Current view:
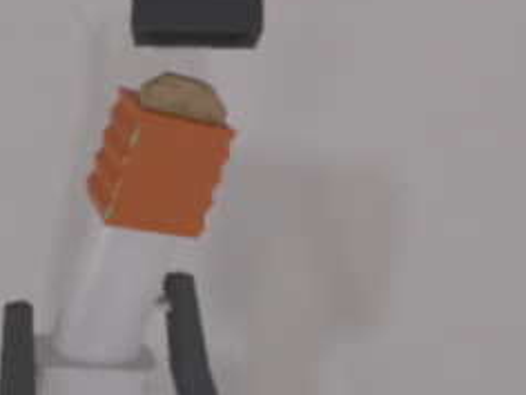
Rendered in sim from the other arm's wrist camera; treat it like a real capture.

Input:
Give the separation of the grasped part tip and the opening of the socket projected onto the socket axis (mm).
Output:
7.6 mm
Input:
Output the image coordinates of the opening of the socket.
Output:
(196, 39)
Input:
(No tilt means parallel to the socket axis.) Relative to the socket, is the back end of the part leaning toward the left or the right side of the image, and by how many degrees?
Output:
Toward the left side, 18 degrees
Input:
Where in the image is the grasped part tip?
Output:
(188, 78)
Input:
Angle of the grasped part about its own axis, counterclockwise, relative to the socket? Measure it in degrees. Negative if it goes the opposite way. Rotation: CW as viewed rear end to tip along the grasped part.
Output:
-26
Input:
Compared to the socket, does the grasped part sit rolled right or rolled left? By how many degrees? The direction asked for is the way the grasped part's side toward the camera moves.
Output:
Right, 26°
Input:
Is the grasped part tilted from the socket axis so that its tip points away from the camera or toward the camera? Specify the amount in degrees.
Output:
Toward, 22°
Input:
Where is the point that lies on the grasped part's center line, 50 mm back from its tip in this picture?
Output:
(113, 292)
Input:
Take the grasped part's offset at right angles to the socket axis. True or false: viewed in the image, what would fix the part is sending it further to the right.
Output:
True
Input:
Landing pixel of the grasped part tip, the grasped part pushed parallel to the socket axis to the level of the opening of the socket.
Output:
(188, 45)
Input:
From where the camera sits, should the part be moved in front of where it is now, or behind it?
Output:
in front
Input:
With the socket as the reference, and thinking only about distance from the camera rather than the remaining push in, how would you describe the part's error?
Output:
Further from the camera than the target
